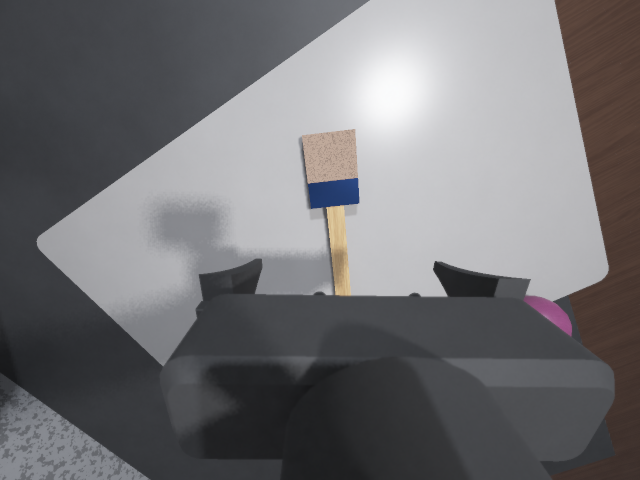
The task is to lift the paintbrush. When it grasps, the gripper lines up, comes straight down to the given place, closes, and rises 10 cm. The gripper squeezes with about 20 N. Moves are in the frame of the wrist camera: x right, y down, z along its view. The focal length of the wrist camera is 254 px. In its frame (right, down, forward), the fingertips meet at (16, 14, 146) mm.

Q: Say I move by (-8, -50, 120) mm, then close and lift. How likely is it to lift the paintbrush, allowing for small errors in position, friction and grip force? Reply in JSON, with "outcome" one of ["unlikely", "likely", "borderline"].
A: {"outcome": "likely"}

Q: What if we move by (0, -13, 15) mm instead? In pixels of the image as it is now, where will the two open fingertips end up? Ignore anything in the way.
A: (267, 240) and (423, 242)

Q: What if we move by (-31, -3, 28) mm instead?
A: (226, 254) and (370, 256)

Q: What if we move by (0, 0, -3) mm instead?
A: (261, 263) and (435, 266)

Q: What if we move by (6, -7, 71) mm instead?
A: (288, 247) and (403, 249)

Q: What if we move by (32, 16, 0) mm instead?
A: (318, 291) and (489, 293)

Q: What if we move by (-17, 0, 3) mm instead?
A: (233, 262) and (402, 265)

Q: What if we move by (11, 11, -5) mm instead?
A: (280, 284) and (457, 286)

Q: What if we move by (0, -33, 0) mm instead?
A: (262, 205) and (433, 208)
